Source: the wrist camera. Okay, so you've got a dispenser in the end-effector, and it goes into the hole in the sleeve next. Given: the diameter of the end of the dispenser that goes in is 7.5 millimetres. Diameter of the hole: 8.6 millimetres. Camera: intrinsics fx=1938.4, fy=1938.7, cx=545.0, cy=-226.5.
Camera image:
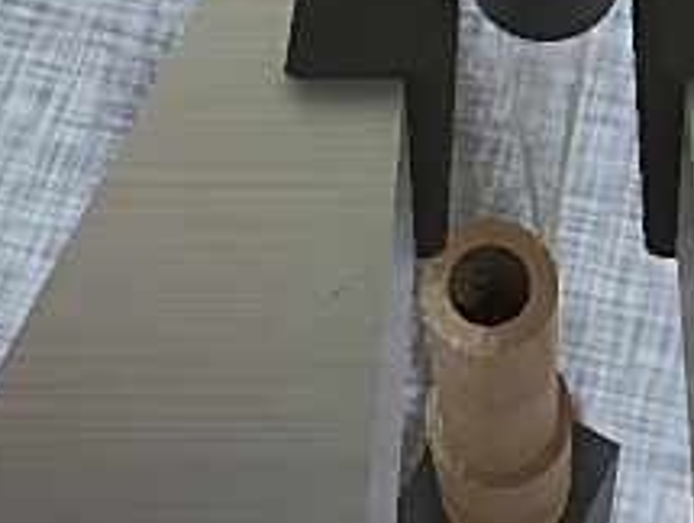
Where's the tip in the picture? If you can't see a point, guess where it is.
[545, 238]
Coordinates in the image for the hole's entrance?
[489, 285]
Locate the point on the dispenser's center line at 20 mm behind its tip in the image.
[545, 152]
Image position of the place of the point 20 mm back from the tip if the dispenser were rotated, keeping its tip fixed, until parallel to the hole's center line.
[545, 152]
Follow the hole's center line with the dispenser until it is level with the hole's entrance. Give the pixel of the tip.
[545, 352]
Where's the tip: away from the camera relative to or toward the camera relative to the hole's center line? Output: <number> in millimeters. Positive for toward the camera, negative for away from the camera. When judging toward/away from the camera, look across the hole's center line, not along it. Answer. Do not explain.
7.1
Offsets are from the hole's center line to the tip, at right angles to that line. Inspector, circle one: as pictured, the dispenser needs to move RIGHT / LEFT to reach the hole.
Left
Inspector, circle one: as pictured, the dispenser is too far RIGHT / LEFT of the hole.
Right
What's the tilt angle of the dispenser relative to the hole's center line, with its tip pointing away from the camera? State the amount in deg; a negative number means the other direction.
0
